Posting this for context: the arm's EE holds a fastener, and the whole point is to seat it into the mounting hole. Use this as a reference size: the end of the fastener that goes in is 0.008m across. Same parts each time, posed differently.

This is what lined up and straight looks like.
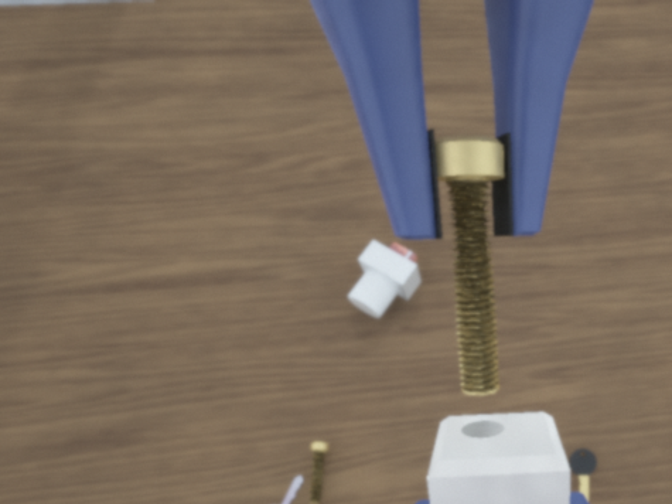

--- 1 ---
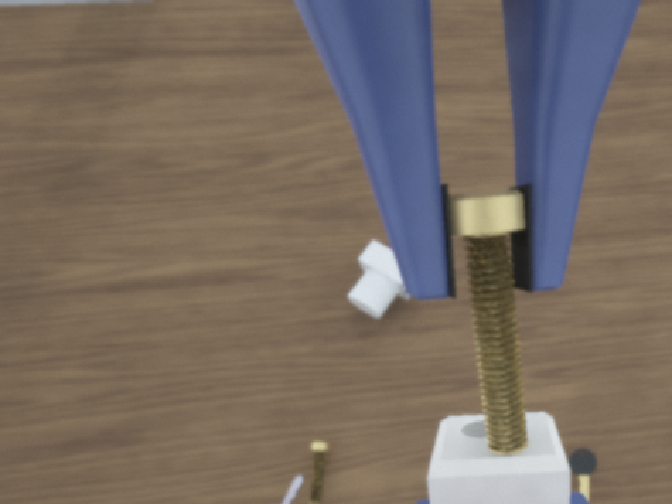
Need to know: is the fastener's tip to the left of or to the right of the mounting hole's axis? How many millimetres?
4.9 mm right

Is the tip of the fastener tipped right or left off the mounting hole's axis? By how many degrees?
3.5 degrees right
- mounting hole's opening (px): (482, 428)
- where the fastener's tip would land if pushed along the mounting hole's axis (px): (508, 447)
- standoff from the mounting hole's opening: 0.4 mm
